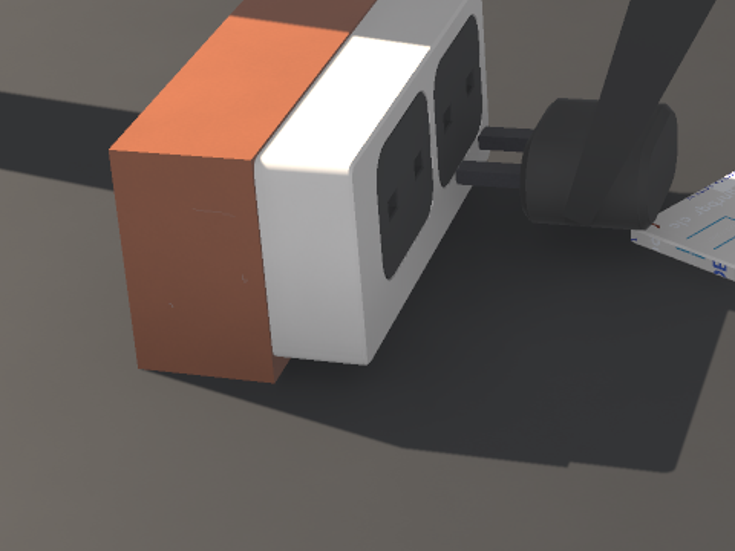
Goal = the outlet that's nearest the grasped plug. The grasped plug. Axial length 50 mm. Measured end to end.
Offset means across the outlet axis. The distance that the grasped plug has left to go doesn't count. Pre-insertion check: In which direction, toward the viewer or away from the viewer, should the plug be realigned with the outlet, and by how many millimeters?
Toward the viewer, 8 mm
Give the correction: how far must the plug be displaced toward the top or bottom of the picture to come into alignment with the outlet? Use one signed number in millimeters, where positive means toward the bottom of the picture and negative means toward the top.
-14 mm
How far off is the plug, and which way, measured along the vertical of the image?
14 mm toward the bottom
